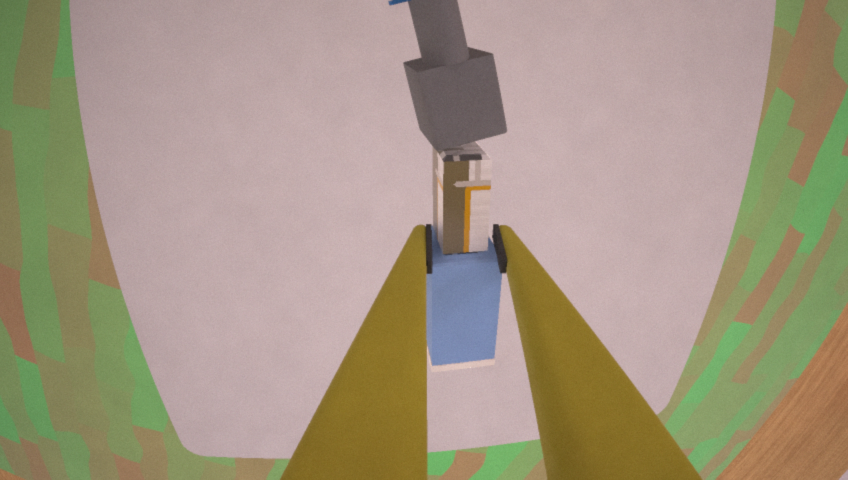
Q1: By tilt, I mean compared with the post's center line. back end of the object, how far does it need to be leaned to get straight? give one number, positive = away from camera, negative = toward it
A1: +3°

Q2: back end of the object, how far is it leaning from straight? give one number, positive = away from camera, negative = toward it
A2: -3°

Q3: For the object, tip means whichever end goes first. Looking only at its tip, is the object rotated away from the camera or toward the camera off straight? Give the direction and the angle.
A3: Away from the camera, 3°

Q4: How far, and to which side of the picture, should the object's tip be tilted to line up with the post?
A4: 12° to the left
